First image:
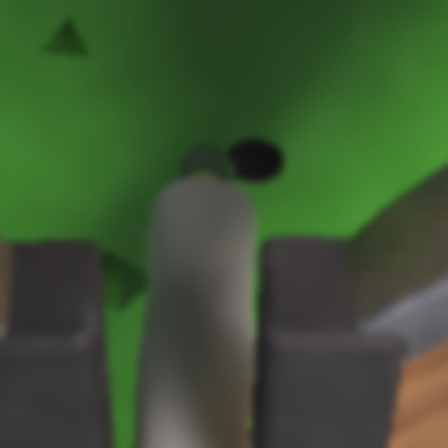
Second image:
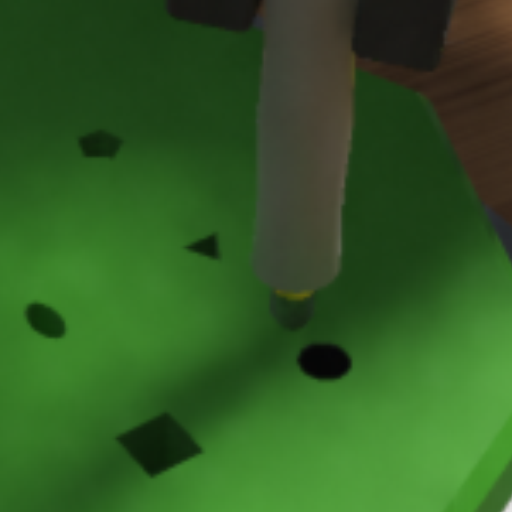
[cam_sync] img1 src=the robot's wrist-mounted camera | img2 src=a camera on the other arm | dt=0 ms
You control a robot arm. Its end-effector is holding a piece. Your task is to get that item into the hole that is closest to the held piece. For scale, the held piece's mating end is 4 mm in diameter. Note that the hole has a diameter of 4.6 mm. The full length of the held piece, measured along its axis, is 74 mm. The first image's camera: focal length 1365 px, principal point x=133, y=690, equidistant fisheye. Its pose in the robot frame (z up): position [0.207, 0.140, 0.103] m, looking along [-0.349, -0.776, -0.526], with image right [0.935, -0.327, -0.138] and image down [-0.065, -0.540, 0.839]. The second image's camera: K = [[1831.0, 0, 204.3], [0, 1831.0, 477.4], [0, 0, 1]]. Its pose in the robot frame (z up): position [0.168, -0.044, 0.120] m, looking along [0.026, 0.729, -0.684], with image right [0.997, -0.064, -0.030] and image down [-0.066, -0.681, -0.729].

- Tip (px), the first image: x=207, y=155
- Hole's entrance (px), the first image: x=254, y=161
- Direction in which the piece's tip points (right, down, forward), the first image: [0.07, -0.89, 0.46]
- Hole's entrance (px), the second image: x=324, y=361
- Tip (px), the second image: x=291, y=320
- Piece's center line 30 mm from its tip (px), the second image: x=310, y=38
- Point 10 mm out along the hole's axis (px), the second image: x=335, y=278
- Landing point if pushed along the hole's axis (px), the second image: x=289, y=336
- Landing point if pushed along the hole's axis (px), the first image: x=207, y=139

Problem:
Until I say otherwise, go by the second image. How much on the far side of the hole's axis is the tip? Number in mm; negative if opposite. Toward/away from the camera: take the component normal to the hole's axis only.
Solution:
3

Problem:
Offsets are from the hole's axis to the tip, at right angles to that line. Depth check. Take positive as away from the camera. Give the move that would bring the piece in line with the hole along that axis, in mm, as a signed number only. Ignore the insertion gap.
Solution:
-3

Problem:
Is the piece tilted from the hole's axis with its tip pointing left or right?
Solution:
Right

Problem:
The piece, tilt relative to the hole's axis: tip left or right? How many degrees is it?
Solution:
Right, 2°
